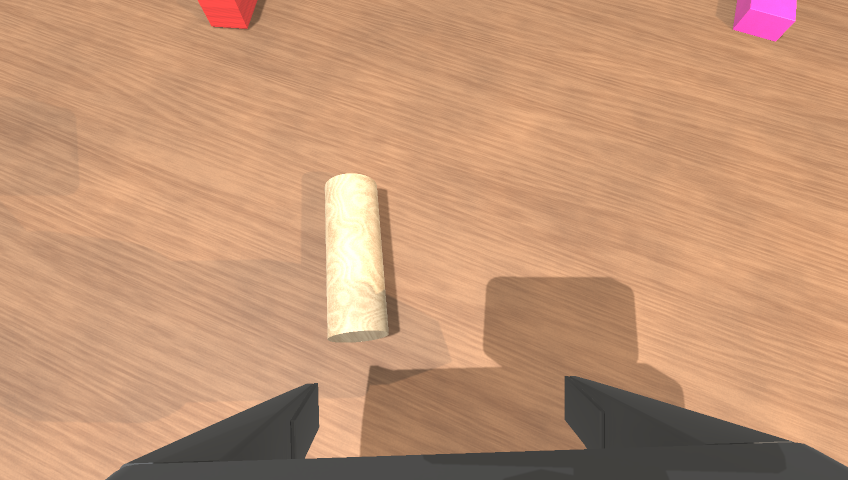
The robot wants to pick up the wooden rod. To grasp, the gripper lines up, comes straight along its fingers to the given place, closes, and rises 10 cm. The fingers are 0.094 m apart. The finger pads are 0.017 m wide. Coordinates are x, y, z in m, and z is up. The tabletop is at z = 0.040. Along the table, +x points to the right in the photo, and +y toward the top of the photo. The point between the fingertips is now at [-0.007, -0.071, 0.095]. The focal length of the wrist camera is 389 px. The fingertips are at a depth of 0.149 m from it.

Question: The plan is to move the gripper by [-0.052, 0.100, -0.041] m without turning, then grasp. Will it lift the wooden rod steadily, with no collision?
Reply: Yes

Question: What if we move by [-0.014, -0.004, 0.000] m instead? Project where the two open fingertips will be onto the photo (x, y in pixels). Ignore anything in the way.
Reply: [280, 418] and [529, 410]

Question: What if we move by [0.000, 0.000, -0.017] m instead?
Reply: [328, 405] and [550, 398]

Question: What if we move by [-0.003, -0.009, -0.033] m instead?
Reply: [327, 426] and [534, 420]

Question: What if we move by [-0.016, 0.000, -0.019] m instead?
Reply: [291, 405] and [512, 398]

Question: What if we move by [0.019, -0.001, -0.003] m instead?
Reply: [368, 408] and [609, 401]

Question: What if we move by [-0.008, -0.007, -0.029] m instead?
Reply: [313, 422] and [525, 415]

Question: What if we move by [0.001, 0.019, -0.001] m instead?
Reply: [328, 352] and [559, 346]

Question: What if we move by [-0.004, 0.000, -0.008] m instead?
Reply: [314, 406] and [547, 399]
